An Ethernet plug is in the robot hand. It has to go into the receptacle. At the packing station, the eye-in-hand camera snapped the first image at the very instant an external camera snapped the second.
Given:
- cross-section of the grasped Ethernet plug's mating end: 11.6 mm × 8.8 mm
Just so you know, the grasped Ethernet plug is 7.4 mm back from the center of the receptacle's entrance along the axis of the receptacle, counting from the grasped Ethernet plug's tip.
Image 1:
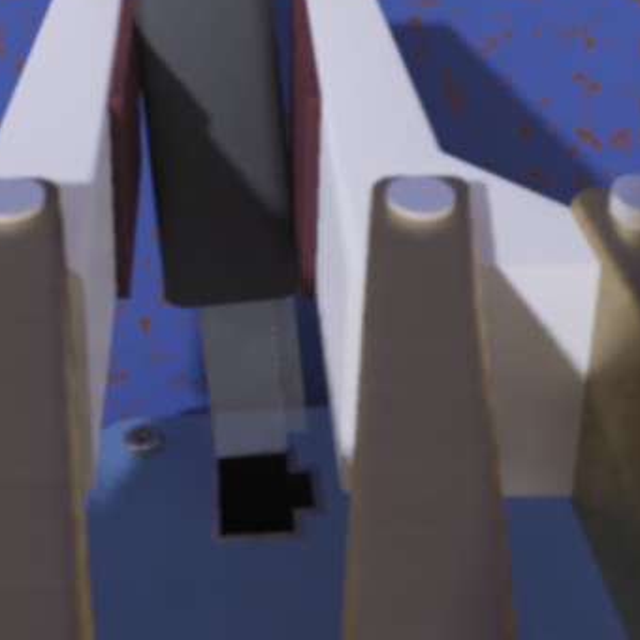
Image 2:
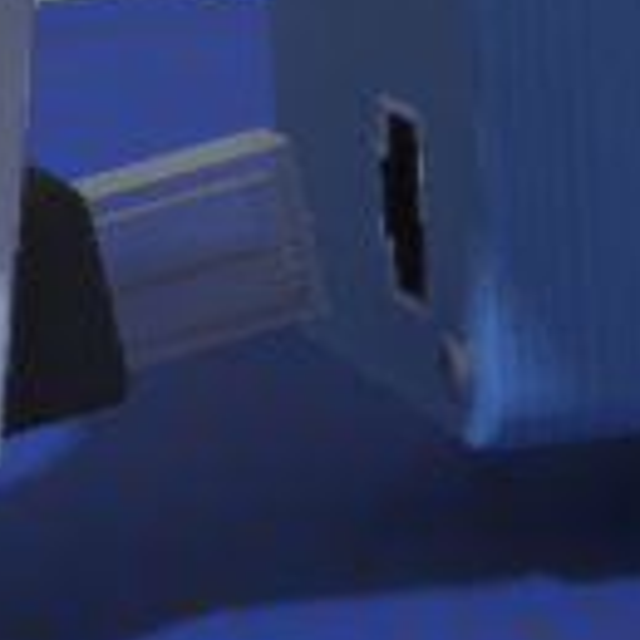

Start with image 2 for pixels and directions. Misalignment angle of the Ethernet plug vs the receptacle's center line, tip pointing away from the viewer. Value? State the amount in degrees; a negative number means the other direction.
1

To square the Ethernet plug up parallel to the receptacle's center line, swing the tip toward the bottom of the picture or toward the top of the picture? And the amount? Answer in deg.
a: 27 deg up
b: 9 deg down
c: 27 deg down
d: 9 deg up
b
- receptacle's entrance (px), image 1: (254, 493)
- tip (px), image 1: (250, 427)
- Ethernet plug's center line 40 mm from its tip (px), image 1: (206, 24)
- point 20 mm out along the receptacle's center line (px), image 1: (244, 310)
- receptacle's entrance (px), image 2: (406, 206)
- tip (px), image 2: (299, 217)
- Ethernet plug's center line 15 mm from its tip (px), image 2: (85, 280)
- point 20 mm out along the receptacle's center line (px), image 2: (112, 240)
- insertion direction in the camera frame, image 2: [0.97, -0.12, 0.21]
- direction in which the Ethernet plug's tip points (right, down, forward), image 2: [0.93, -0.29, 0.22]
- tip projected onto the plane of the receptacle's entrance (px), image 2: (406, 205)
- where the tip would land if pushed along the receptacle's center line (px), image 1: (254, 493)

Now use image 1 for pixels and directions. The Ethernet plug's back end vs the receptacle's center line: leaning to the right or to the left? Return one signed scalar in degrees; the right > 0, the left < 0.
-3

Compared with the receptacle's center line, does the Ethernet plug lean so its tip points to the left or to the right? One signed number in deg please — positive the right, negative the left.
3
